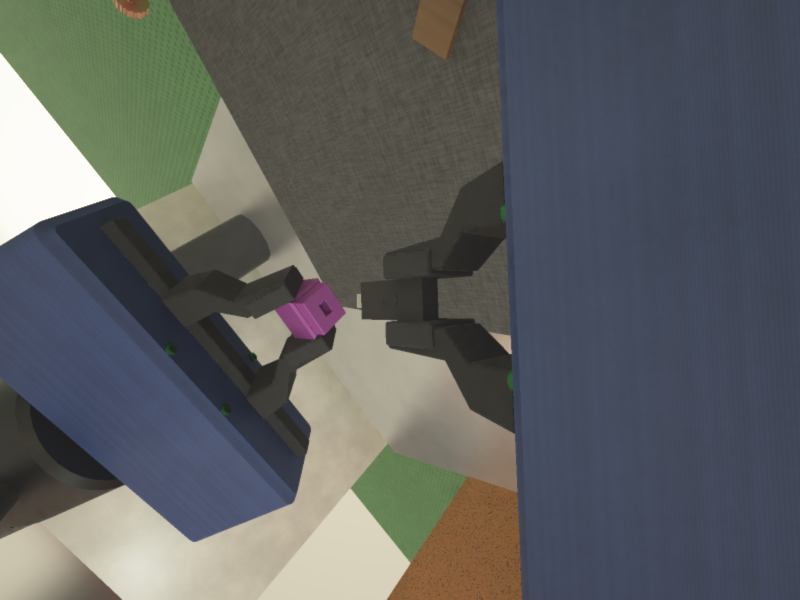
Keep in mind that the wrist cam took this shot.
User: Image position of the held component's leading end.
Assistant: (359, 300)

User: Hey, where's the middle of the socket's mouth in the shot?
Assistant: (325, 308)

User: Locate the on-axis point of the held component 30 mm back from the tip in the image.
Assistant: (419, 299)

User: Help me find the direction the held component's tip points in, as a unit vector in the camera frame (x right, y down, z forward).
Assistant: [-0.69, 0.04, 0.72]

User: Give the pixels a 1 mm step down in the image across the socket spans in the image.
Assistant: 2.5

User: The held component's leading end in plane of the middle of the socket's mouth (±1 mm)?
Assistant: No

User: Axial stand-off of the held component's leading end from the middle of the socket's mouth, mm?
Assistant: 21.2 mm

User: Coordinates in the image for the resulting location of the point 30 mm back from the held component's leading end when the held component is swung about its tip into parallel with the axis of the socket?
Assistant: (419, 298)

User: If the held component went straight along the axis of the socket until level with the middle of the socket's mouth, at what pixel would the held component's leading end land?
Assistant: (327, 302)

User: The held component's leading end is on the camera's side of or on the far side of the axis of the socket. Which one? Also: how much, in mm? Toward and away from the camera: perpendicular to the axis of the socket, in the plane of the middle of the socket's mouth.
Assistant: Far side, 0.9 mm

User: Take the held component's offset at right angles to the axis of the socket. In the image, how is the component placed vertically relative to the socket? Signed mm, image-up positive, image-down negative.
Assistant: +2.4 mm

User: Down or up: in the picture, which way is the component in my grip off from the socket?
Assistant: up

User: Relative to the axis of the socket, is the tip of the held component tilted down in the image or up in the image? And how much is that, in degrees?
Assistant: Up, 1°

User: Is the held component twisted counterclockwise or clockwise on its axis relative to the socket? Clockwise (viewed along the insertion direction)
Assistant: Clockwise

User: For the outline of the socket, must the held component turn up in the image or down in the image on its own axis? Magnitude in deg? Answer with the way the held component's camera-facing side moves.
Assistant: Down, 36°
